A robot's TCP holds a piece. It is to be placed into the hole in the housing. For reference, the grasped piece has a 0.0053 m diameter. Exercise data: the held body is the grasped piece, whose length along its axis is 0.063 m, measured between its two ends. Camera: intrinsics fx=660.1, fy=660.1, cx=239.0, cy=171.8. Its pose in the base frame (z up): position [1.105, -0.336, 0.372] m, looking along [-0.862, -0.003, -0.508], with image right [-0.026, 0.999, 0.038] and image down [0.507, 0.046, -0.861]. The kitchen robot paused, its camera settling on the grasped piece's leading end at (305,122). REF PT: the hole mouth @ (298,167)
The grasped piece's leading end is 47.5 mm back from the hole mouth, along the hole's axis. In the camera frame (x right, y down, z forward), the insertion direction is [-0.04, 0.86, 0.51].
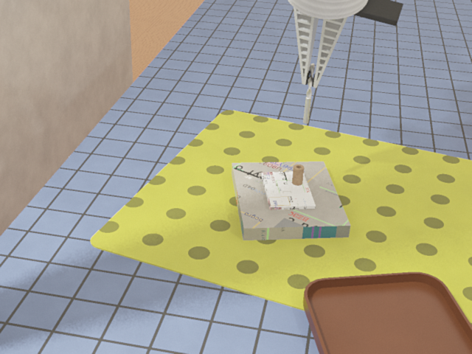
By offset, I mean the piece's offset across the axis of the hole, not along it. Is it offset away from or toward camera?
Away

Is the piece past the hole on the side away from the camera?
Yes

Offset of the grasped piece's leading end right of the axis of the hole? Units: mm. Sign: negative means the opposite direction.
+2.6

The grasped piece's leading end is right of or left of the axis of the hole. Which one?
Right

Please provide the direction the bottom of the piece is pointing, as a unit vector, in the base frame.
[-0.06, -0.01, -1.00]

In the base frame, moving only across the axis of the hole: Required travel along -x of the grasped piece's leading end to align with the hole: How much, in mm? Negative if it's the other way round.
-5.6

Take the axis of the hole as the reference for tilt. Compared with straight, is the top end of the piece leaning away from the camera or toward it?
Toward

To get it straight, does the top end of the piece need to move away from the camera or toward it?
Away

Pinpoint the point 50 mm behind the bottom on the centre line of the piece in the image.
(311,76)

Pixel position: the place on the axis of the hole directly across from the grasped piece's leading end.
(302,125)

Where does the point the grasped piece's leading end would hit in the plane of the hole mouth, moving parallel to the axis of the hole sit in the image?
(301,164)
